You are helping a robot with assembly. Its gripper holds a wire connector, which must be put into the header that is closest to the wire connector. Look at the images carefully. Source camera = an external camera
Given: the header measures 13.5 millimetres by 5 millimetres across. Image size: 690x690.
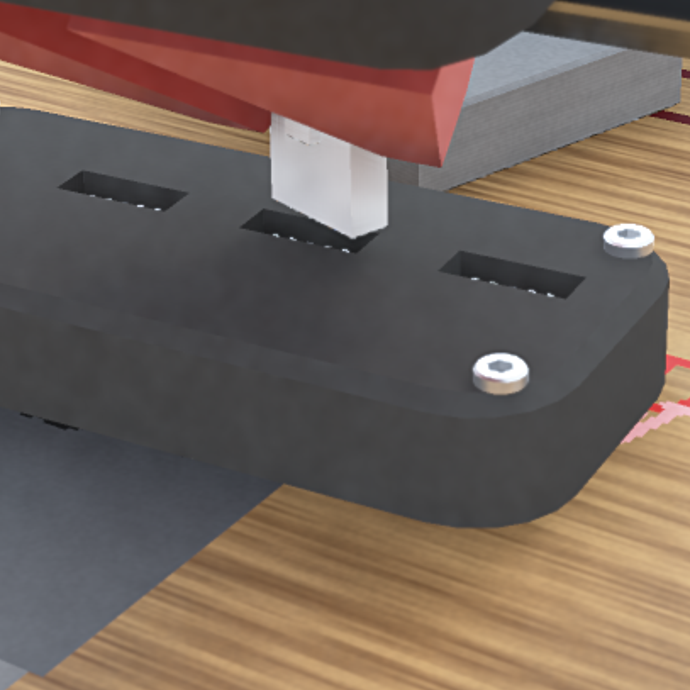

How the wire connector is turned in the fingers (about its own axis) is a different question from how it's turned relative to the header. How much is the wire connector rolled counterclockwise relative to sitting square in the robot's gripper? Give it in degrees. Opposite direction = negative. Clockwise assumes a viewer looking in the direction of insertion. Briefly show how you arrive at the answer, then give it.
Across its leading end, its midline runs from (311, 220) to (346, 208)
Square in the fingers, that would run from (318, 222) to (339, 206)
So it's rolled about 24° clockwise
So: -24
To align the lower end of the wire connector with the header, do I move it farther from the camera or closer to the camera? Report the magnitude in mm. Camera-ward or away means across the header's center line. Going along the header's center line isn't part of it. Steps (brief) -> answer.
Leading end at (329, 214), header at (308, 230)
Gap along the axis ≈ 2.4 mm
Pushed straight in, it lands at (329, 235)
Its miss has a component of 5.7 px closer to the camera
Scale that way ≈ 4.37 px/mm
Offset = 5.7 / 4.37 = 1.3 mm
So: 1.3 mm farther
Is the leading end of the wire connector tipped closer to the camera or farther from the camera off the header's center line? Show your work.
Leading end at (329, 214)
10 mm back along its center line: (326, 121)
If it were straight, that would be at (326, 122)
The difference has a component of 1.3 px farther from the camera
At about 4.08 px/mm, that's 1.3 / 4.08 = 0.3 mm
Its back end leans asin(0.3 / 10) = 2° that way, so its leading end points closer to the camera
So: closer
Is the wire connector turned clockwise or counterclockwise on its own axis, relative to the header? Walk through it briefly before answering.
Across its leading end, its midline runs from (311, 220) to (346, 208)
Matched to the header, that would run from (318, 222) to (339, 206)
So it's rolled about 24° clockwise
So: clockwise
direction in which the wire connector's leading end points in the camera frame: [0.04, 0.90, 0.43]
